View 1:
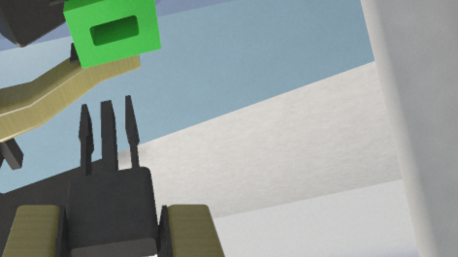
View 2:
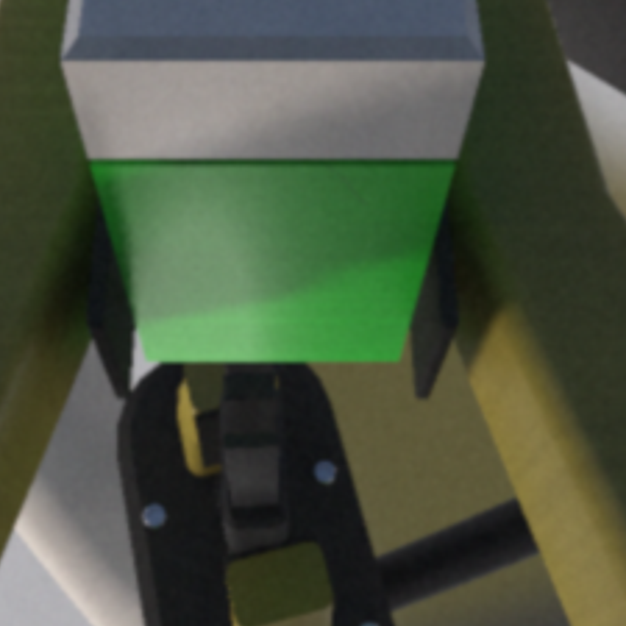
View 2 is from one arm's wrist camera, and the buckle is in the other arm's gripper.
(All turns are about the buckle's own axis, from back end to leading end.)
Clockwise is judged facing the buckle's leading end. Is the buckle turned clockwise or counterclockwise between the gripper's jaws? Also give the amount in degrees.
Clockwise, 11°
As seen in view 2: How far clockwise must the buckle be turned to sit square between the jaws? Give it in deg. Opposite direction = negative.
-11
